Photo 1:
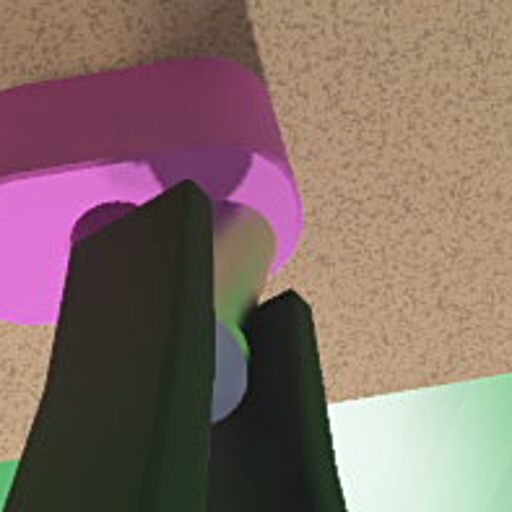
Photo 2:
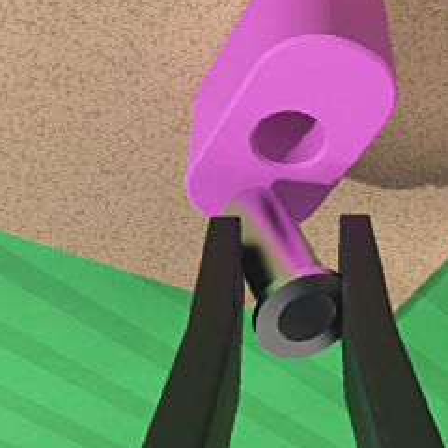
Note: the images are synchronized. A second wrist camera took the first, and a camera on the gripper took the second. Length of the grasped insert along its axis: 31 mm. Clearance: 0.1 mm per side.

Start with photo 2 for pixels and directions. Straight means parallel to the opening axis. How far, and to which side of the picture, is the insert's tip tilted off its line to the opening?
18° to the left
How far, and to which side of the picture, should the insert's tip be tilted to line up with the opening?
18° to the right
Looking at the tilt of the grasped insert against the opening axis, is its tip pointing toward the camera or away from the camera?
Away
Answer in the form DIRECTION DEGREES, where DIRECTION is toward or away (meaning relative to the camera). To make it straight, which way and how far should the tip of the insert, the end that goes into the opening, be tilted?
toward 12
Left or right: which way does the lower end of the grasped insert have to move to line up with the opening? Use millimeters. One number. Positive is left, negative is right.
-6.7
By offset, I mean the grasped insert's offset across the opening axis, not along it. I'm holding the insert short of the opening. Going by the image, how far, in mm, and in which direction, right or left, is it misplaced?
6.7 mm, left
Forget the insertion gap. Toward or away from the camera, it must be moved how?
Toward the camera
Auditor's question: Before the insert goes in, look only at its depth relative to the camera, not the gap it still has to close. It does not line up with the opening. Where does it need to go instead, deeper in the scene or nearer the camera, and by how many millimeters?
Nearer the camera, 14.5 mm
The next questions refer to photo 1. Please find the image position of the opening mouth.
(117, 242)
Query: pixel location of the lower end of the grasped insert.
(231, 242)
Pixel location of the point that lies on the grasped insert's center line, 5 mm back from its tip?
(223, 259)
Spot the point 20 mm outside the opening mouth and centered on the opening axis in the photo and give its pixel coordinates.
(124, 333)
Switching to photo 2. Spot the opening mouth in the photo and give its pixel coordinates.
(289, 141)
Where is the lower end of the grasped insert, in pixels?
(253, 215)
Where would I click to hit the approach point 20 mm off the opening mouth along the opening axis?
(290, 219)
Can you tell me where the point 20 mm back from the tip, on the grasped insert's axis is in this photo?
(285, 277)
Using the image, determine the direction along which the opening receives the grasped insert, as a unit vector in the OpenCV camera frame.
[-0.02, -0.69, 0.73]
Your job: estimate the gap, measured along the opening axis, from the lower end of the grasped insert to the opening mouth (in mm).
5.4
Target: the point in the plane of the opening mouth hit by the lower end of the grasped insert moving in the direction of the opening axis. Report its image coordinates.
(253, 195)
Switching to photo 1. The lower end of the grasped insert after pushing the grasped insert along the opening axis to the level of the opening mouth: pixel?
(226, 220)
